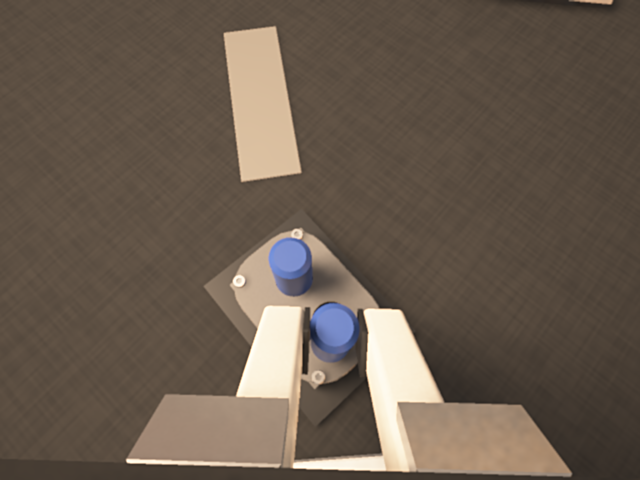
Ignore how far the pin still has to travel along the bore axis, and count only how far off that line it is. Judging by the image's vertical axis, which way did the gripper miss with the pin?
Down
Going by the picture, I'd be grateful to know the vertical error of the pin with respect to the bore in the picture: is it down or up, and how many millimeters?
Down, 7.6 mm
